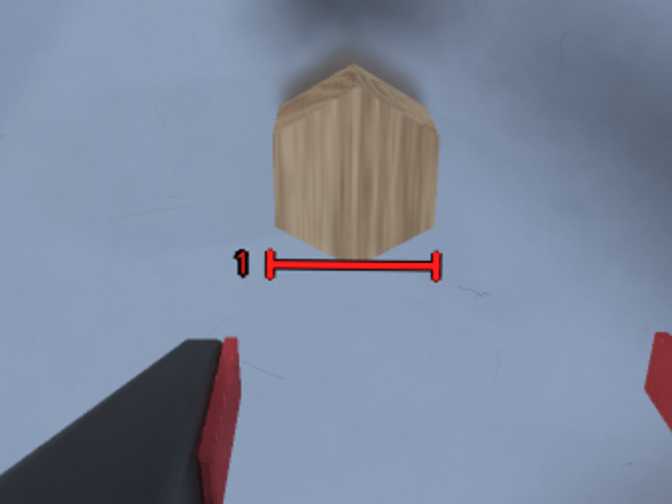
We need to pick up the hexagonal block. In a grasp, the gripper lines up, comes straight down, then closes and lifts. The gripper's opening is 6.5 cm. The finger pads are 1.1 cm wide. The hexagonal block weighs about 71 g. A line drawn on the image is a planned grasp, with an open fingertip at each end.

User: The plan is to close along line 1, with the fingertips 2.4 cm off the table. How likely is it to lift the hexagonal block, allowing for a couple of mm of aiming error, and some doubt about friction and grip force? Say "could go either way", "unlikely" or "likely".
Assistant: unlikely
